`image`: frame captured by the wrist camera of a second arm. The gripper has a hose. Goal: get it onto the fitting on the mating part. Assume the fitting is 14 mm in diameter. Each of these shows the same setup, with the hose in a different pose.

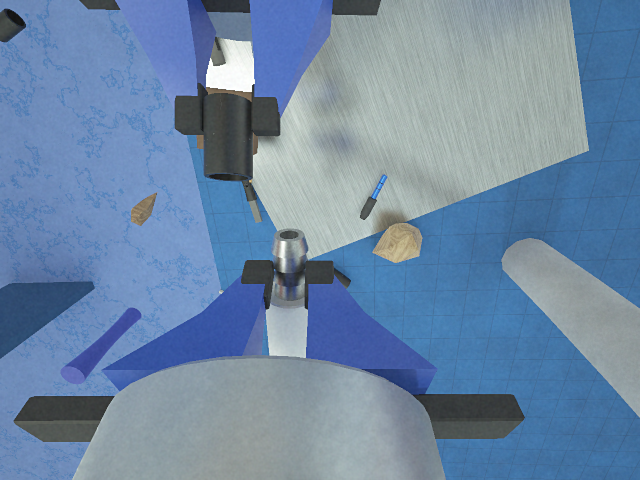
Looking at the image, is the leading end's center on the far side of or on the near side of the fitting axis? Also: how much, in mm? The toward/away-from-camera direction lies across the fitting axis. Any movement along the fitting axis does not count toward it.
Far side, 19.6 mm
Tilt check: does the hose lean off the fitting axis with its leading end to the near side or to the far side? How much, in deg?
Near side, 25°
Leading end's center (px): (228, 177)
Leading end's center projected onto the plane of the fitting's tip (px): (233, 217)

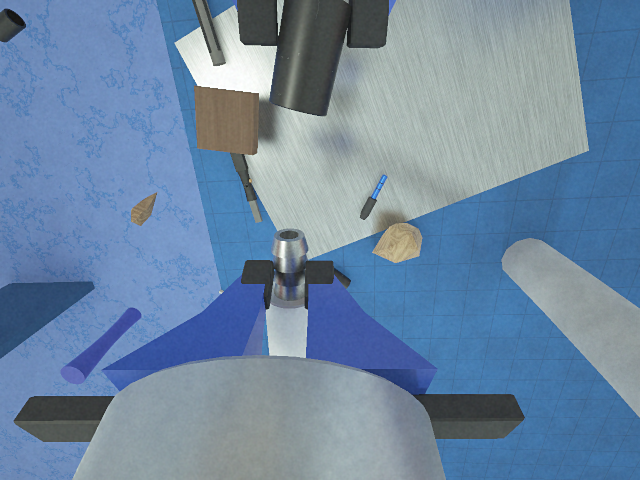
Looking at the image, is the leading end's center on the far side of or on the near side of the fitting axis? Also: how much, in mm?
Far side, 2.6 mm
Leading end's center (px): (298, 108)
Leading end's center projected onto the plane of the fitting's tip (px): (300, 231)

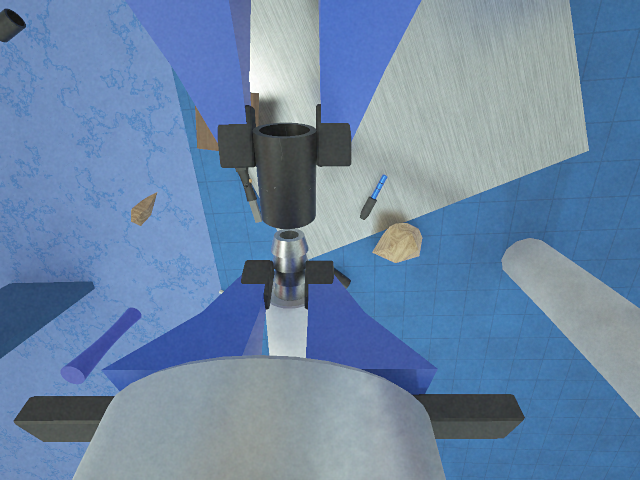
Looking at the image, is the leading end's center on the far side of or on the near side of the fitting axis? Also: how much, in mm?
Near side, 4.7 mm
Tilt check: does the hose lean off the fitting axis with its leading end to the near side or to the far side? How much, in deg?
Far side, 6°
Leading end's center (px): (288, 215)
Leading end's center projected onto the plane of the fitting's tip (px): (289, 240)
